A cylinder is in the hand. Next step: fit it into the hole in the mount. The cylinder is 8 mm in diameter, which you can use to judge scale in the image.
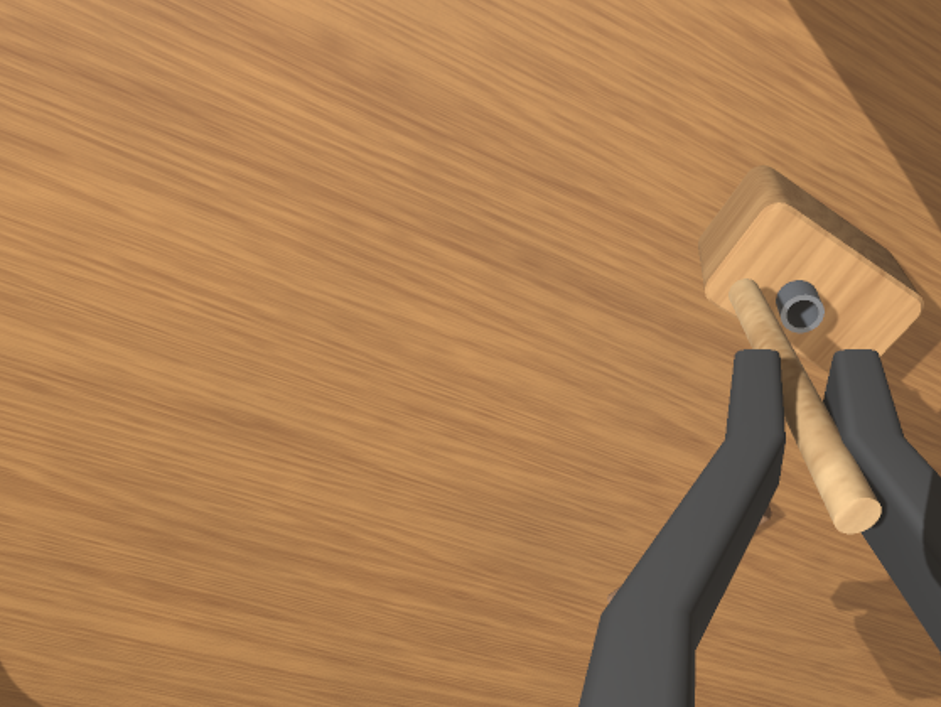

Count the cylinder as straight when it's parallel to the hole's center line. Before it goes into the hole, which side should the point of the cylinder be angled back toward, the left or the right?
It should be angled back toward the right.

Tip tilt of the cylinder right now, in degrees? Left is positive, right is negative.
+6.6°

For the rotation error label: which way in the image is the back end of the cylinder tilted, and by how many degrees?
Right, 6.6°

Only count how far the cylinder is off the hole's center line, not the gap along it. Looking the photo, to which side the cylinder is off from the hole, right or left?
Left

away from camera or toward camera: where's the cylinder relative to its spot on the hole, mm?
toward camera, 12 mm

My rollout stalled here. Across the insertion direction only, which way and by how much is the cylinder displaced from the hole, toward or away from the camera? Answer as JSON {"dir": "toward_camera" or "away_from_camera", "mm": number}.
{"dir": "toward_camera", "mm": 12}
